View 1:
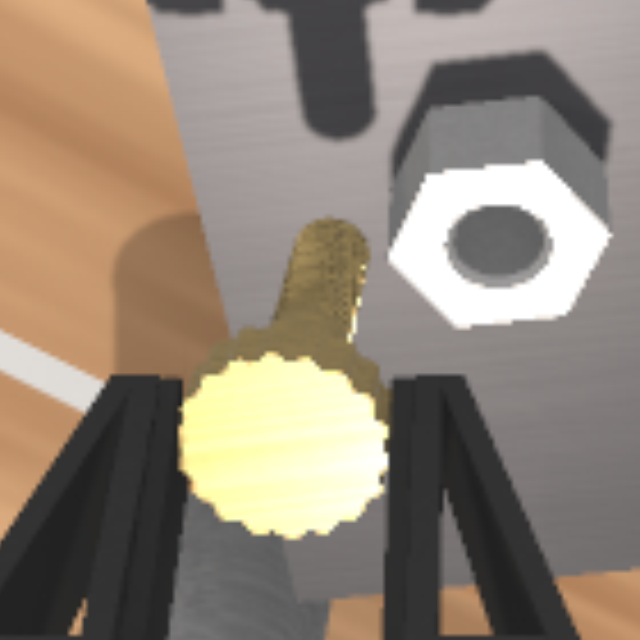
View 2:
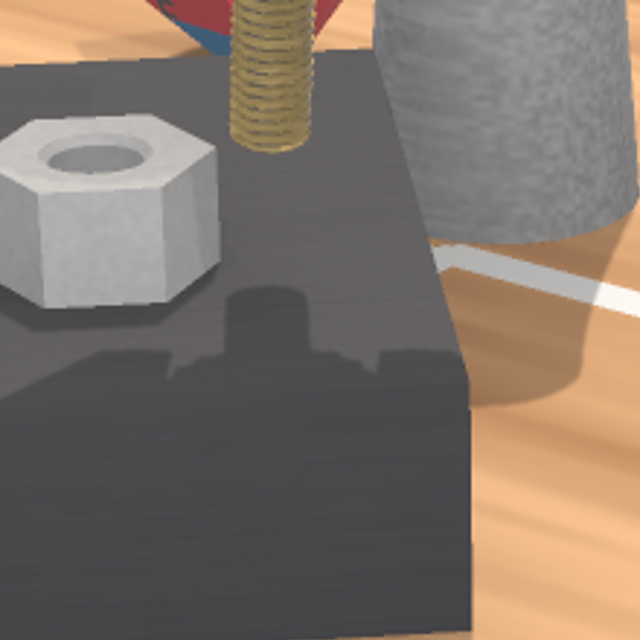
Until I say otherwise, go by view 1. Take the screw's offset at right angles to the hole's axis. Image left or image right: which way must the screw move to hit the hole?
Image right
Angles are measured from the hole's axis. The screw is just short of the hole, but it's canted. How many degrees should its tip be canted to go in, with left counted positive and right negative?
+4°
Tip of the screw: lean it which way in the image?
Left
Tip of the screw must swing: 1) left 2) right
1
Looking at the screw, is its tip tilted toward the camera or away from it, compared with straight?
away
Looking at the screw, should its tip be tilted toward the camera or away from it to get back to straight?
toward
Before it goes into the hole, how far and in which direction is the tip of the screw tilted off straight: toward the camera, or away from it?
9° away from the camera
